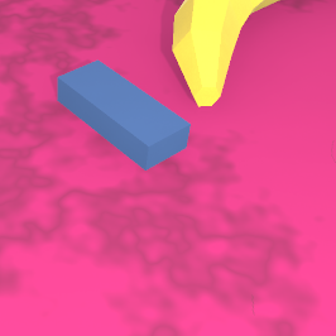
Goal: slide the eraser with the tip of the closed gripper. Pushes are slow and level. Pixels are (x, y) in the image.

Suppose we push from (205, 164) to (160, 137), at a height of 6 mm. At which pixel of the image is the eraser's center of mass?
(120, 111)

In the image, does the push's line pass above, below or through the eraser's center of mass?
Through it

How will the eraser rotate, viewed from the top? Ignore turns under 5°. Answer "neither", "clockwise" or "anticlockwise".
neither
